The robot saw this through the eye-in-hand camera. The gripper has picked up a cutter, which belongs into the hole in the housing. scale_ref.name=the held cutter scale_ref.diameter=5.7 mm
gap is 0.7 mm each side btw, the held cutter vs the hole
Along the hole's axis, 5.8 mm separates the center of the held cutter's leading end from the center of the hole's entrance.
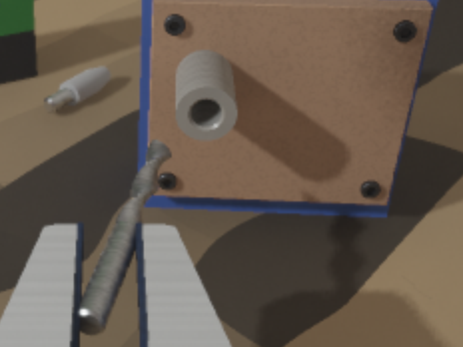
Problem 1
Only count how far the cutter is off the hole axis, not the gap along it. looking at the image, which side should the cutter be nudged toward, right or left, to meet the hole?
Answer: right
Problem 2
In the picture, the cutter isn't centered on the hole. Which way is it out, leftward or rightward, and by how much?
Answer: Leftward, 10 mm
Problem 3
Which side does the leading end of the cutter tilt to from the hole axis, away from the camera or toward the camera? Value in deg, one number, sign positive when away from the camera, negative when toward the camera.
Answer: 1
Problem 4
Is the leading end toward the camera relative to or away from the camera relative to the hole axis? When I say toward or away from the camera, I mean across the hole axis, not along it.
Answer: Away
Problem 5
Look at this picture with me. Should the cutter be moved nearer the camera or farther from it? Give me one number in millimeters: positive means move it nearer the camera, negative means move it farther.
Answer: +5 mm
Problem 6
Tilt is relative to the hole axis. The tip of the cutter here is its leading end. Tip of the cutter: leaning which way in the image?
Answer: Right
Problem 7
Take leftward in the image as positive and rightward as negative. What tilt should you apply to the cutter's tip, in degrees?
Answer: 11°
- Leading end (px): (161, 148)
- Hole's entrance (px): (206, 114)
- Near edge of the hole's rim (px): (206, 100)
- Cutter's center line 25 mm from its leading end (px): (136, 208)
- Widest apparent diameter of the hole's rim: 31 px
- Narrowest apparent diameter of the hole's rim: 27 px
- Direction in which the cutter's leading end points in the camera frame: [0.26, -0.53, 0.81]
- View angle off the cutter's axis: 32 degrees
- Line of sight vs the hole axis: 29 degrees
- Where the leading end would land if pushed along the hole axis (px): (162, 135)
